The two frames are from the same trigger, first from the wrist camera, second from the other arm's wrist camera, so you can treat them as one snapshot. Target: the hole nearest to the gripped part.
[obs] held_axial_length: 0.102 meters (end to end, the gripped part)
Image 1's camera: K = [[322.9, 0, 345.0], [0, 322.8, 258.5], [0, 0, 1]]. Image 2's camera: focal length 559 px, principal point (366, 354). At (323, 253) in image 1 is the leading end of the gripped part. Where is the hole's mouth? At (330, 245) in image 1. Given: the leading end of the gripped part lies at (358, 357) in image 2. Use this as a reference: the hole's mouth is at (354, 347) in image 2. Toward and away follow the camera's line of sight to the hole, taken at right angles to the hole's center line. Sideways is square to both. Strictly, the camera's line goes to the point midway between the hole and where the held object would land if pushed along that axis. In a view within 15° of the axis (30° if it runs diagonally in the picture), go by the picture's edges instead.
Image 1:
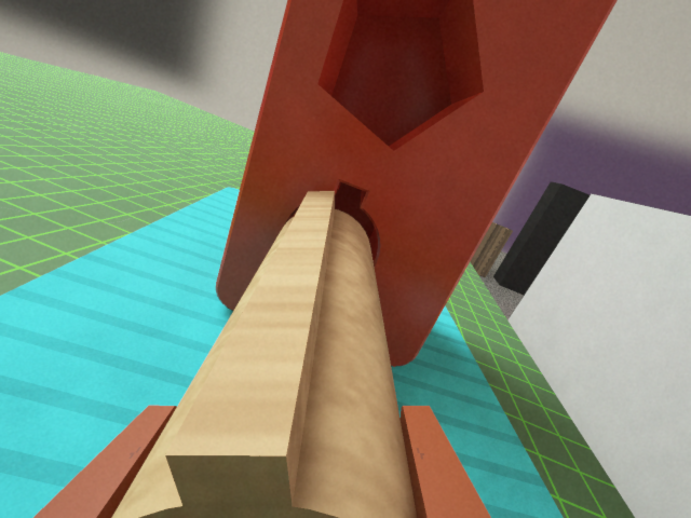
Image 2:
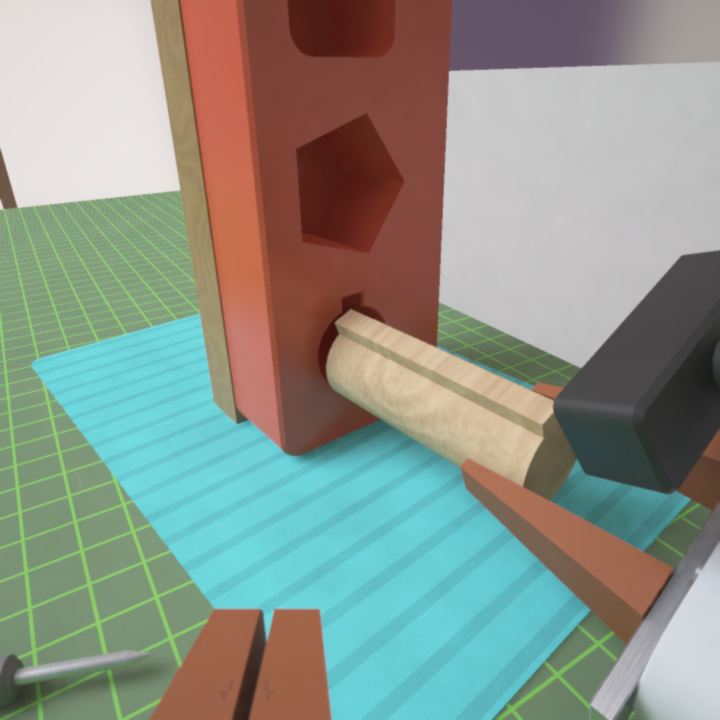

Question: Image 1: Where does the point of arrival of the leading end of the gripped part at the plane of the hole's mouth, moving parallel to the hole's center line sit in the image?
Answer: (325, 249)
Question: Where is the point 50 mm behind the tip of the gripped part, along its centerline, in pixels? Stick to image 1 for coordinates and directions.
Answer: (310, 328)
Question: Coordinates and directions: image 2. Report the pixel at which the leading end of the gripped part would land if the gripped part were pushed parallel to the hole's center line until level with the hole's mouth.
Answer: (351, 353)
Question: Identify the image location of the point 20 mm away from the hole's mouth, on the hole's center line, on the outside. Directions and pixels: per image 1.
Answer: (324, 263)
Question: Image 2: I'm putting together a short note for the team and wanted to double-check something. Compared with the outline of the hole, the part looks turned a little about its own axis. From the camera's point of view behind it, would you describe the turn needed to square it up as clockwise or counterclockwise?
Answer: Clockwise
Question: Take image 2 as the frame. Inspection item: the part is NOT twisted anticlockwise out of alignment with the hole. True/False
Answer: False
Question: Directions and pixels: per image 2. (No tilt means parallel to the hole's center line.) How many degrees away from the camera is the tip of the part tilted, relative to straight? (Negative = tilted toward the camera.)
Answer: -4°
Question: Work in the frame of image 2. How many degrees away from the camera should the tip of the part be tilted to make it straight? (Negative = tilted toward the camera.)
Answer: 4°
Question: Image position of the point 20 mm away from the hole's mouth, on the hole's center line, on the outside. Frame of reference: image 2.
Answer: (381, 362)
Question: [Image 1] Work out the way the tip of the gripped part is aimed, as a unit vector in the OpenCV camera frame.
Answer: [0.01, -0.40, 0.92]
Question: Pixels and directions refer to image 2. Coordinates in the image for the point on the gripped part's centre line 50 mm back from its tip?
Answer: (440, 400)
